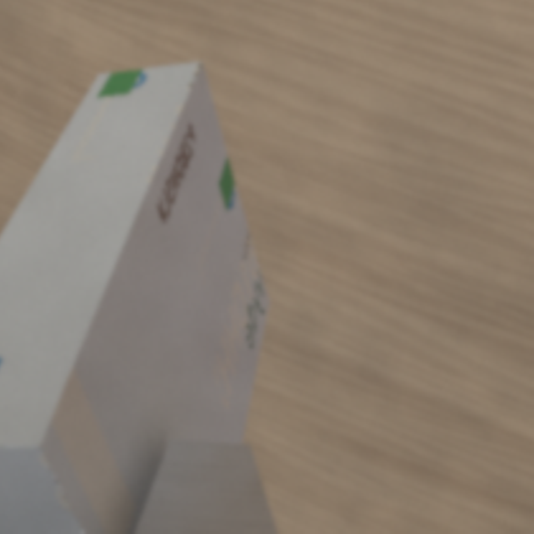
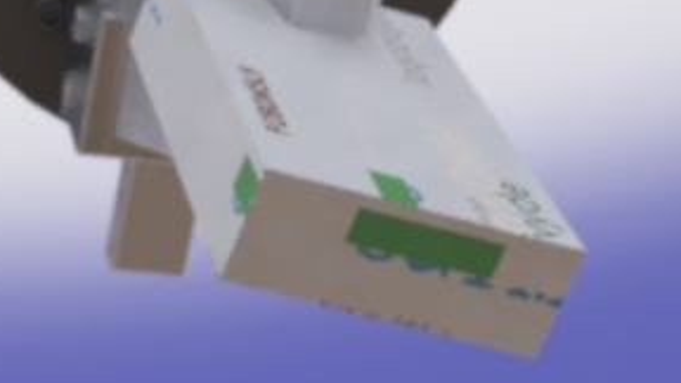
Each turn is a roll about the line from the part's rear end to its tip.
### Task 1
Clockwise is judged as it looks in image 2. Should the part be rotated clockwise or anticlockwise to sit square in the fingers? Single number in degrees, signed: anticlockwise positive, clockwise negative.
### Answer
10

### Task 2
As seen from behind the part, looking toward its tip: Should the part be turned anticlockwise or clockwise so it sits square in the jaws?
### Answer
clockwise

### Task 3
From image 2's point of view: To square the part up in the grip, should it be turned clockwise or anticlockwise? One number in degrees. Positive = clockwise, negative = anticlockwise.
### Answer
-10
